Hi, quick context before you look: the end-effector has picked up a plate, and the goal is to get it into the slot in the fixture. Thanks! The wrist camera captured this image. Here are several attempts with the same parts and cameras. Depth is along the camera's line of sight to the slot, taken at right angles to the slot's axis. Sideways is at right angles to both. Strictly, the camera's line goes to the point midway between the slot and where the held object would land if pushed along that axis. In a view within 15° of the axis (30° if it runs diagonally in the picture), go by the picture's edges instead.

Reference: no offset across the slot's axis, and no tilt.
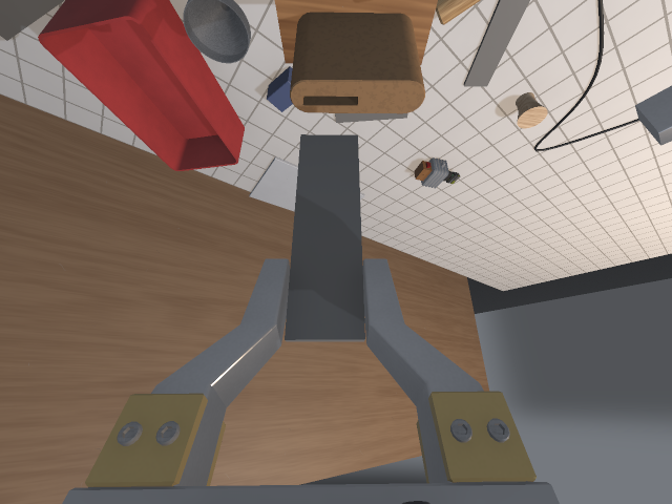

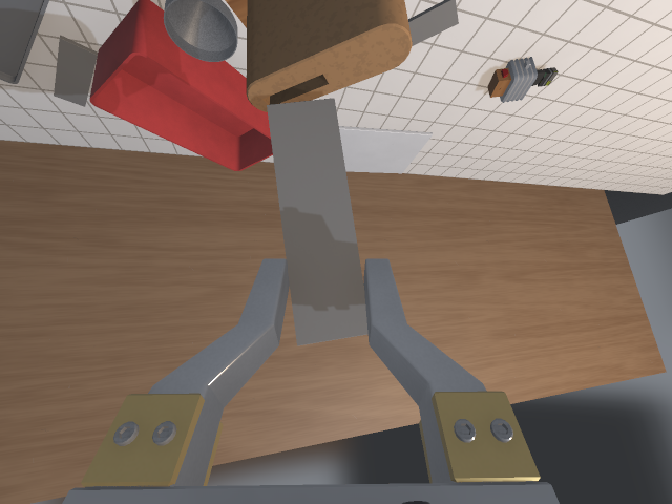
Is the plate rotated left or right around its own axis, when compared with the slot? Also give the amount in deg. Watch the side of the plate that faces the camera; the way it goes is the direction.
24 degrees right
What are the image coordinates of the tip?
(301, 103)

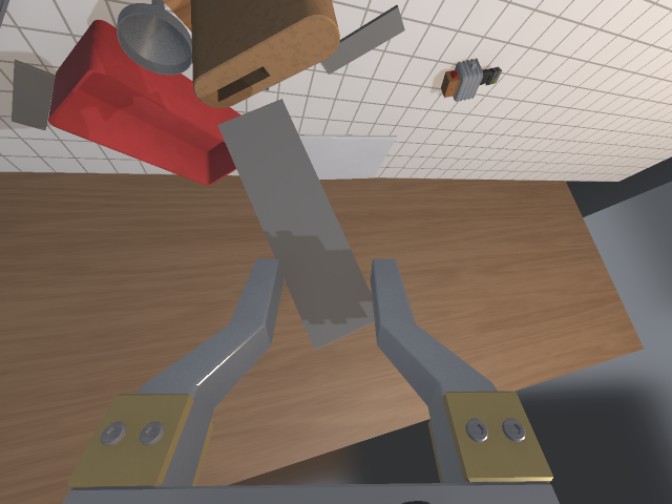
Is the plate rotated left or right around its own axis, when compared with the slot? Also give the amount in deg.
19 degrees right
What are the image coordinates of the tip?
(251, 114)

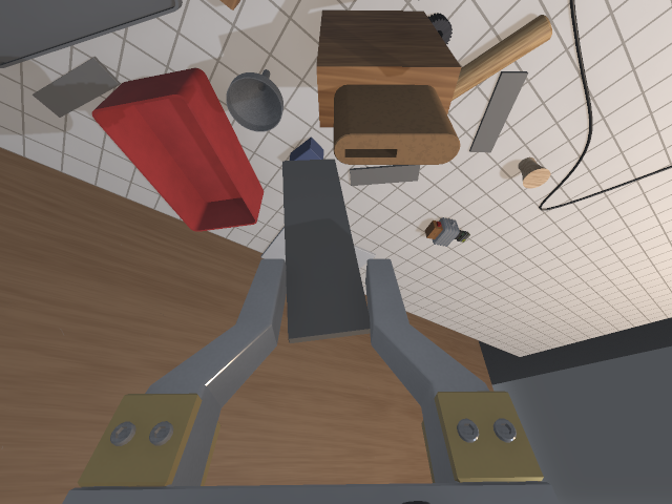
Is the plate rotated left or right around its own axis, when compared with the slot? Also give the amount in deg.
3 degrees right
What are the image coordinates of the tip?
(308, 162)

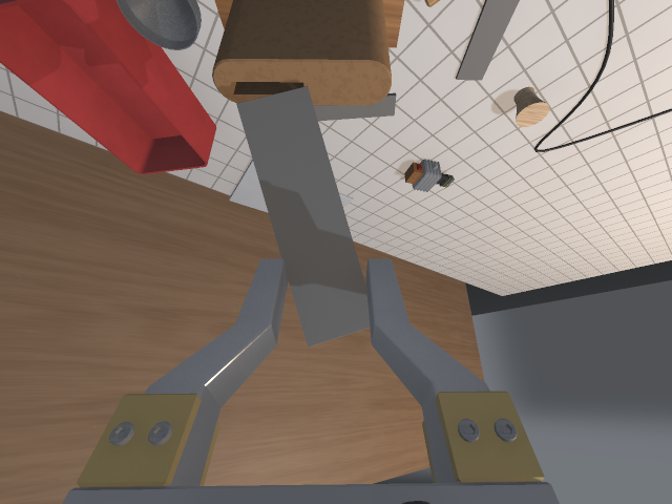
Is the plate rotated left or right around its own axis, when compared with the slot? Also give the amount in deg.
0 degrees
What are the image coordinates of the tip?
(273, 97)

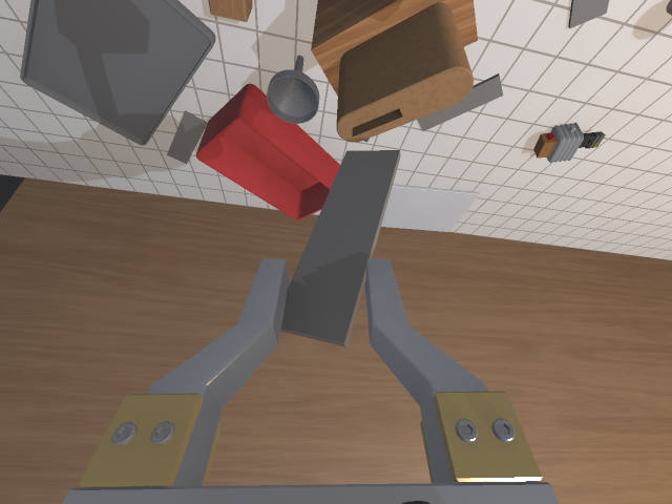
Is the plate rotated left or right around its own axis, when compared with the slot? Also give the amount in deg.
13 degrees right
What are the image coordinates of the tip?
(373, 153)

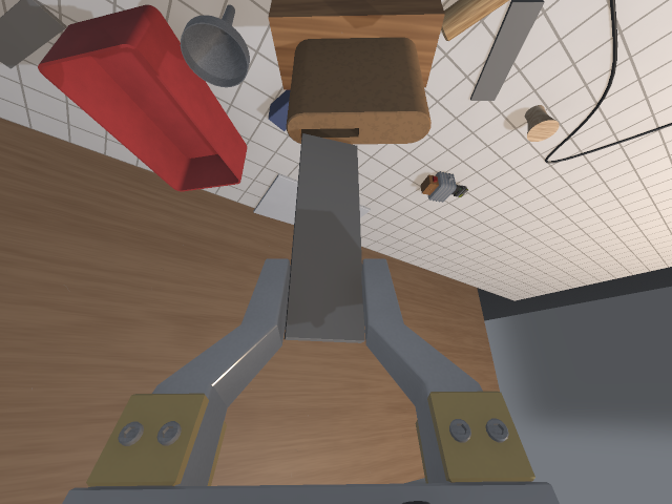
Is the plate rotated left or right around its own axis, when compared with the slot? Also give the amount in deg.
17 degrees right
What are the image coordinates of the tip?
(329, 142)

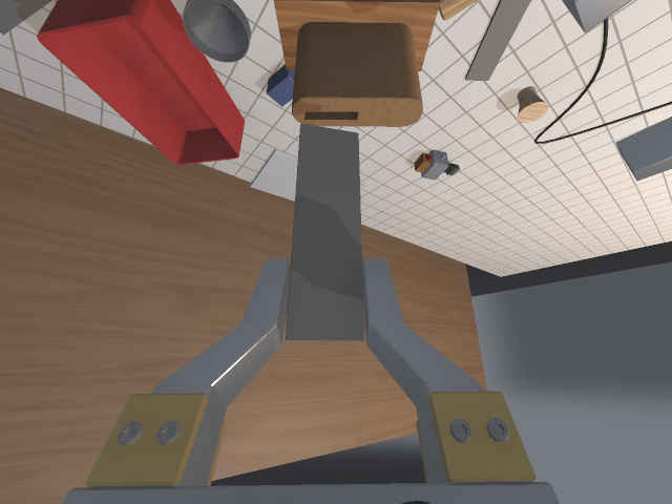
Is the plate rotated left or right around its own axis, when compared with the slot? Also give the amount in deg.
12 degrees right
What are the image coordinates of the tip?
(329, 130)
